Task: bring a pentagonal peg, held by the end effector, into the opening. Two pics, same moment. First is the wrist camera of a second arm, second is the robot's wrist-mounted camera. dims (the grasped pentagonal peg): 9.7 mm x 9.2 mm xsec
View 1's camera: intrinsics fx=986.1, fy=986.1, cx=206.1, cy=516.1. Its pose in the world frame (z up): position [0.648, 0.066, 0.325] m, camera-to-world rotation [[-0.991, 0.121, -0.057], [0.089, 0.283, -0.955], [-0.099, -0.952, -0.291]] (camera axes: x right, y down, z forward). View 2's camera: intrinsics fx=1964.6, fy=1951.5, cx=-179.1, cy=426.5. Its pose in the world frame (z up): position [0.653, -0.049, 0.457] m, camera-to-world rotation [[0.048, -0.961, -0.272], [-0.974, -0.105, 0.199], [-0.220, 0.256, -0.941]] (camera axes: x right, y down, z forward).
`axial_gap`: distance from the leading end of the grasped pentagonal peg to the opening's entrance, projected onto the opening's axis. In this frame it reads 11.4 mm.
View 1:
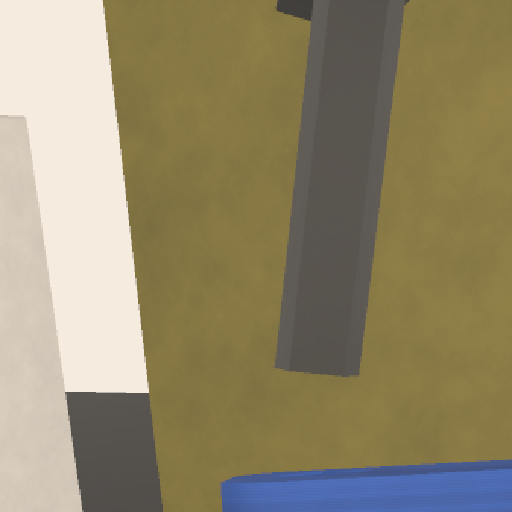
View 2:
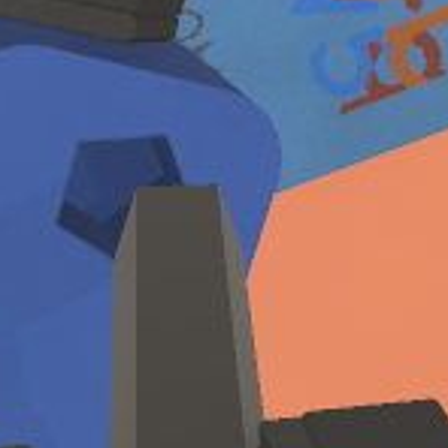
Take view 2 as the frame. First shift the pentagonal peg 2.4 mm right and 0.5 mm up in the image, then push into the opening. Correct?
No. That move goes the wrong way. Tilt the pentagonal peg's tail end 8° right and 8° up in the image, pivoting on its tip. Shift the pentagonal peg 2.4 mm left and 0.5 mm up in the image. Then guide it straight in.
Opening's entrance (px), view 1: (321, 473)
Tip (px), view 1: (316, 372)
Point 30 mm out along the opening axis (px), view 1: (307, 199)
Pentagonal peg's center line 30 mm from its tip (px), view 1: (348, 91)
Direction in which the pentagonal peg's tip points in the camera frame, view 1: [-0.09, 0.98, 0.19]
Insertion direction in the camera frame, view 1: [0.06, 1.00, 0.07]
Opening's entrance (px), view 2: (125, 197)
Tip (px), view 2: (177, 236)
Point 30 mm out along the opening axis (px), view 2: (188, 293)
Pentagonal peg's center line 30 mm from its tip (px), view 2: (186, 409)
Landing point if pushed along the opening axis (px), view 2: (154, 203)
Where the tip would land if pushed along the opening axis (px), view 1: (321, 472)
